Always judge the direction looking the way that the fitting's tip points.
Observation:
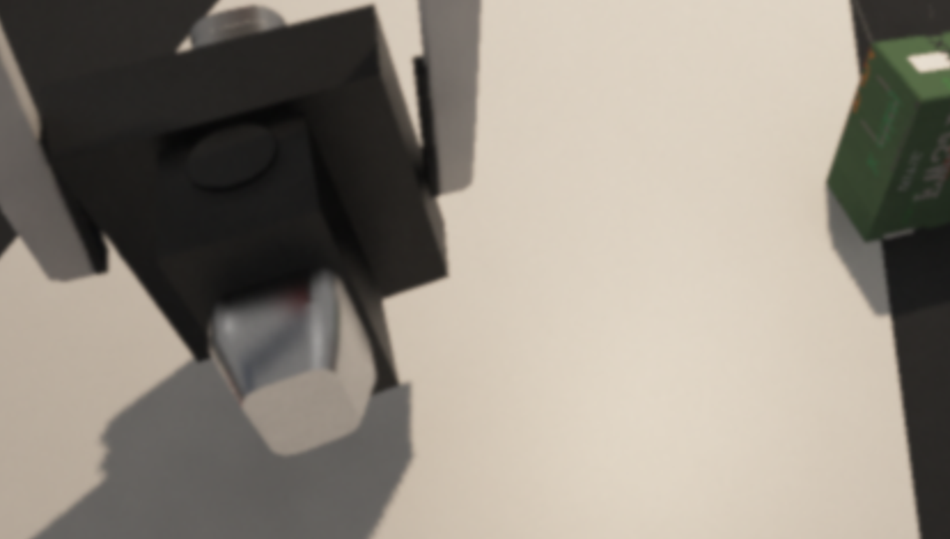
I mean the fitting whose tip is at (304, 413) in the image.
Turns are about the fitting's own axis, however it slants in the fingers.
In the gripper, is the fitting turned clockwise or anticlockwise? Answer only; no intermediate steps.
clockwise
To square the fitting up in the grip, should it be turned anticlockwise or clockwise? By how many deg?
anticlockwise, 8°
